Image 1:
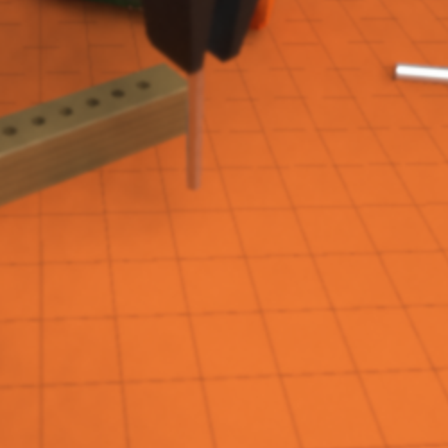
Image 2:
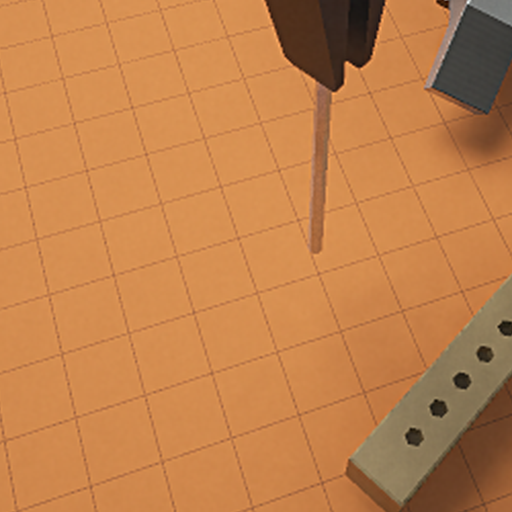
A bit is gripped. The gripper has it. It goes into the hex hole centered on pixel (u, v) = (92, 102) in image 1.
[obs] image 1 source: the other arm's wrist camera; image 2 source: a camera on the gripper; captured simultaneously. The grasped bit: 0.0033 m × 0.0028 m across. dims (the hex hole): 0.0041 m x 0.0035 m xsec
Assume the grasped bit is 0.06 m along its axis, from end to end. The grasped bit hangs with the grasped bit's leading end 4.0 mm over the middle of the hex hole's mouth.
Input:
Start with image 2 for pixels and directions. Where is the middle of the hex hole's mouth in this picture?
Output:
(462, 380)
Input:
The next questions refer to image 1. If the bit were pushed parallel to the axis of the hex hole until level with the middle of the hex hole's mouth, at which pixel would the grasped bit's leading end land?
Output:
(192, 198)
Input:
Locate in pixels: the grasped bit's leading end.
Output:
(193, 185)
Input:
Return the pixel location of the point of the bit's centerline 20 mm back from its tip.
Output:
(194, 134)
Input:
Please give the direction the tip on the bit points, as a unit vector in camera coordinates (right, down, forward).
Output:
[0.09, 0.59, 0.80]
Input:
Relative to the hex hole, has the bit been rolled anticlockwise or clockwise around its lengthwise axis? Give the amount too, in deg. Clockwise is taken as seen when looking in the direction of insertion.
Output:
Unclear from this view: probably between 11.0 degrees clockwise and 21.0 degrees anticlockwise. I'd look again from closer, or from another side.
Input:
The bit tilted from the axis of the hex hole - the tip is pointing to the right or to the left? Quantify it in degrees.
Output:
right, 5.0 degrees
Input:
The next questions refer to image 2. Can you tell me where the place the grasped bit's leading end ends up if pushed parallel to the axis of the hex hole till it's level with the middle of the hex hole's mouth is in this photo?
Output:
(314, 257)
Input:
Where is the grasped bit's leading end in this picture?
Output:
(314, 249)
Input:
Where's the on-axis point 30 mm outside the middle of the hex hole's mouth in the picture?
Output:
(490, 329)
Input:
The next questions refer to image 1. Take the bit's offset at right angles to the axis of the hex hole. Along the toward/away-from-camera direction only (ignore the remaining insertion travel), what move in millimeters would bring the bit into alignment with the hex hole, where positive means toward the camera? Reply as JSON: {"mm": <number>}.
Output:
{"mm": -33.9}
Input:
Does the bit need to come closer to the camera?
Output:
No.
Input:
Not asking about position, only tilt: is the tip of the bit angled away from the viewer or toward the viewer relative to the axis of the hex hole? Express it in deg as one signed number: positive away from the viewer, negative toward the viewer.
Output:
18.6
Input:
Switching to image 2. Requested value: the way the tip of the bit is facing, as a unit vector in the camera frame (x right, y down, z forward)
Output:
[-0.05, 0.73, 0.68]
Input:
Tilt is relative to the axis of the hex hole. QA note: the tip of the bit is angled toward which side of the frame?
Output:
Right
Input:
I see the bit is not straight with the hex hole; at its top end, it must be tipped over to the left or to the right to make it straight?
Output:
It must be tipped to the right.
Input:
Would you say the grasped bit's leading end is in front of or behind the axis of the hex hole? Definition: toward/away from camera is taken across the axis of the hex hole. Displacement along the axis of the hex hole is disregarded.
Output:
behind
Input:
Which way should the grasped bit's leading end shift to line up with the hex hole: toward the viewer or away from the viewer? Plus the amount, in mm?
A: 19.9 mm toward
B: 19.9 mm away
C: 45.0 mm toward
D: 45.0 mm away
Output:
A
